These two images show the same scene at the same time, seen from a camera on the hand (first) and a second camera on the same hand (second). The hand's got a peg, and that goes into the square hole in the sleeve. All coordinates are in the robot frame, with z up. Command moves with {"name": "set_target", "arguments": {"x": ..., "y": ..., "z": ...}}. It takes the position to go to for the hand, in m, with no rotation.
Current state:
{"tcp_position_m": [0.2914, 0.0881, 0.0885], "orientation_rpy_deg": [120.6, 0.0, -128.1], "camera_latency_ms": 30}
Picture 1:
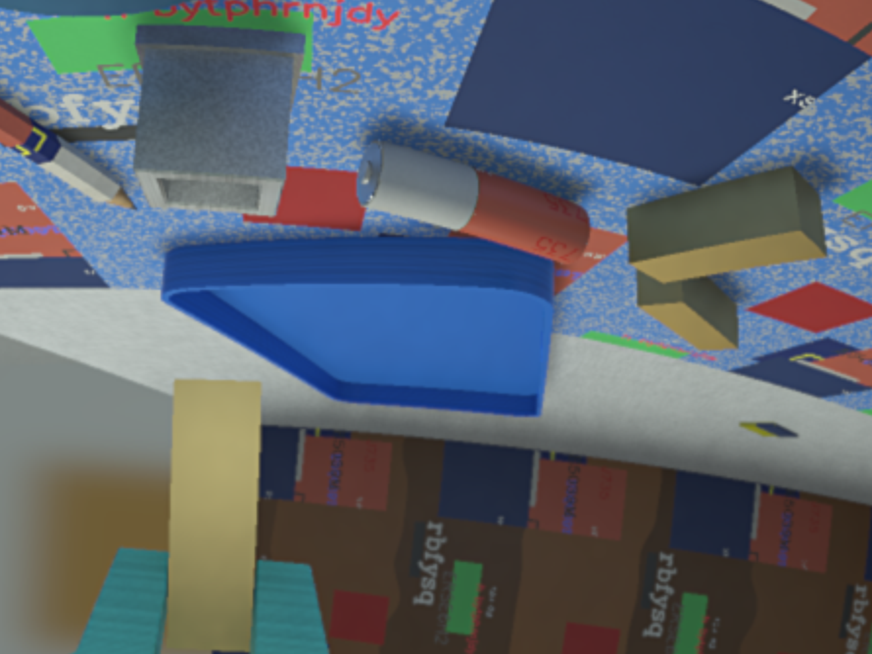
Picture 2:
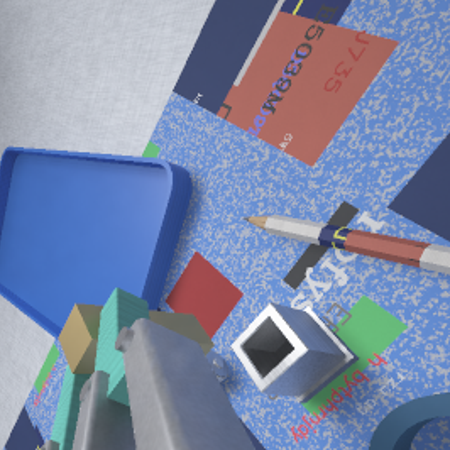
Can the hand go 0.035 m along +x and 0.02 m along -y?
{"name": "set_target", "arguments": {"x": 0.3264, "y": 0.0681, "z": 0.0885}}
